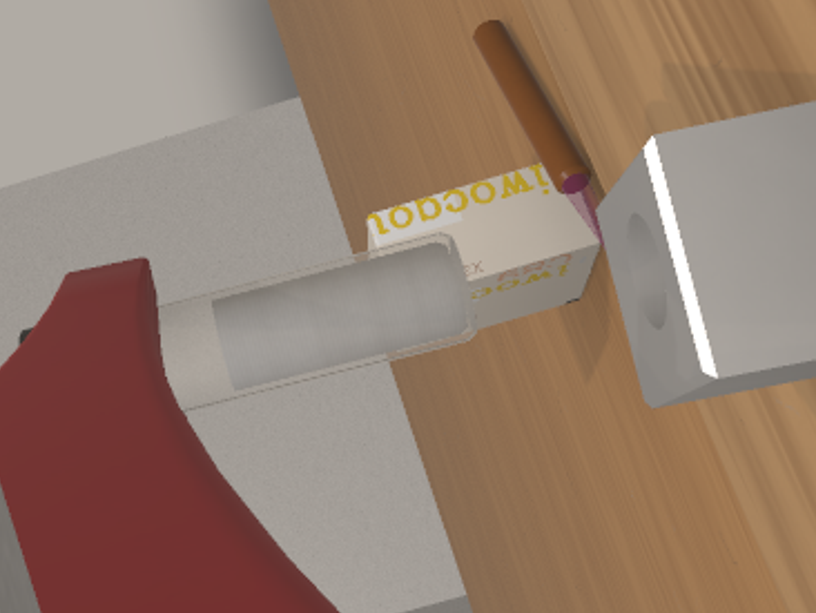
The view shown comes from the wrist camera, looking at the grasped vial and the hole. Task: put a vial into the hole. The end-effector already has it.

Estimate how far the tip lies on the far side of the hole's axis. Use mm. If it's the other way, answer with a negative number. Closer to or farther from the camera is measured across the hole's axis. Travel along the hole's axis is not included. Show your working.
Tip at (462, 284), hole at (646, 271)
Gap along the axis ≈ 21.2 mm
Pushed straight in, it lands at (658, 244)
Its miss has a component of 17.7 px closer to the camera
Scale that way ≈ 2.45 px/mm
Offset = 17.7 / 2.45 = 7.2 mm
Answer: -7.2
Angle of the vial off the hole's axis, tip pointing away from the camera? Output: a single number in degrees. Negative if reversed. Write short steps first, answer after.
If it were straight, the vial would be seen about 82° from end-on
It's seen about 84° from end-on
Its tail end leans 84 - 82 = 2° farther from the camera, so its tip points closer to the camera
Answer: -2
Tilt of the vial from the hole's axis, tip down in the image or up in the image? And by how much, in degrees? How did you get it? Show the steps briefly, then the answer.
Tip at (462, 284)
30 mm back along its center line: (198, 352)
If it were straight, that would be at (195, 338)
The difference has a component of 14.0 px down in the image
At about 8.93 px/mm, that's 14.0 / 8.93 = 1.6 mm
Its tail end leans asin(1.6 / 30) = 3° that way, so its tip points up in the image
Answer: 3° up
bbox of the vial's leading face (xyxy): [449, 235, 477, 332]
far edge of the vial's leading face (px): (458, 285)
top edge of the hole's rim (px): (633, 213)
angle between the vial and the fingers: 90°
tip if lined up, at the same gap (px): (459, 308)
